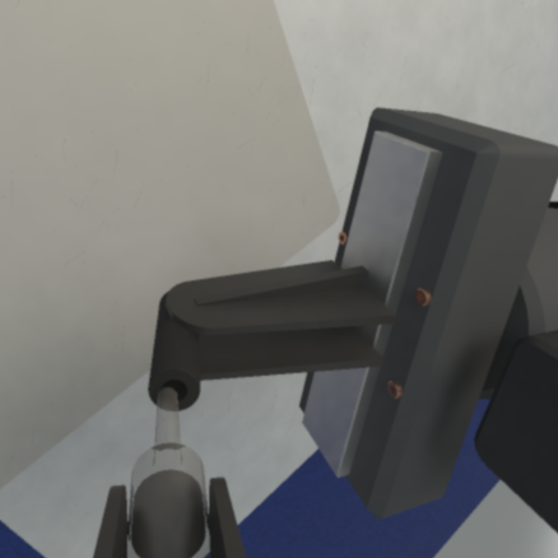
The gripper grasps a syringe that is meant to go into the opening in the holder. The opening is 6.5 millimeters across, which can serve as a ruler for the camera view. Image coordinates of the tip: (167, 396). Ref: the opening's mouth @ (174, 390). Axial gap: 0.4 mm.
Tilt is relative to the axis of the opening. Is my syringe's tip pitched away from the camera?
Yes.

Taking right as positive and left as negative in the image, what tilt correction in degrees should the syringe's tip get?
4°

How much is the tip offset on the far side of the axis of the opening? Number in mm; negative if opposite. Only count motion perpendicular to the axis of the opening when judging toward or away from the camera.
+1.2

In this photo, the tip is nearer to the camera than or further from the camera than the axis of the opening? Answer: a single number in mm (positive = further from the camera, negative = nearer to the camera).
+1.2

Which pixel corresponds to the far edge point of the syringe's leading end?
(166, 404)

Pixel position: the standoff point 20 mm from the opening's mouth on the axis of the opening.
(169, 470)

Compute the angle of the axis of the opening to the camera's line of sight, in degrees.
43°

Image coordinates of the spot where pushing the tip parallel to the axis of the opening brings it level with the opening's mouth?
(167, 394)

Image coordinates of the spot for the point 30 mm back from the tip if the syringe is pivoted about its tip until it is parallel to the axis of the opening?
(157, 533)
